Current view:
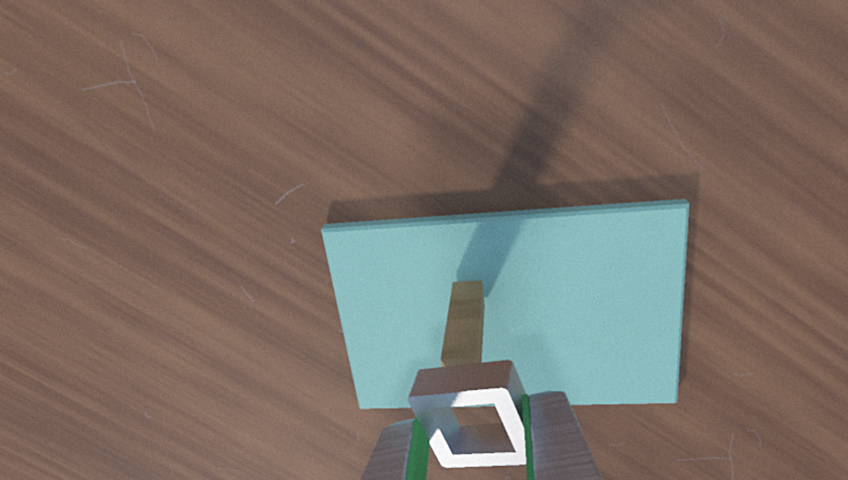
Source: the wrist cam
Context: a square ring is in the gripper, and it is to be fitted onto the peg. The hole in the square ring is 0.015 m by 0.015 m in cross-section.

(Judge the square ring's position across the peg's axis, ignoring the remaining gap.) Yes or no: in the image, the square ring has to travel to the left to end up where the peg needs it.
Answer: Yes
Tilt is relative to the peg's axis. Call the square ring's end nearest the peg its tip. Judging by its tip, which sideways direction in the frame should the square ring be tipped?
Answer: Left
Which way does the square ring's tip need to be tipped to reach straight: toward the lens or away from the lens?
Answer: Away from the lens, by 8°.
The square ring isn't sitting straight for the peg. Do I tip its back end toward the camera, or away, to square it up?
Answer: Toward
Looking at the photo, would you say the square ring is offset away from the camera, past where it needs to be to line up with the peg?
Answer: No
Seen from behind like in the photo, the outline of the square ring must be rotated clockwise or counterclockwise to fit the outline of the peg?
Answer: clockwise
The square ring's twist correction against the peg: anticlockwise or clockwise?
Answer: The twist correction is clockwise.
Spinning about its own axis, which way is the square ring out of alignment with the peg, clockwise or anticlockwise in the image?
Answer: It's out anticlockwise.
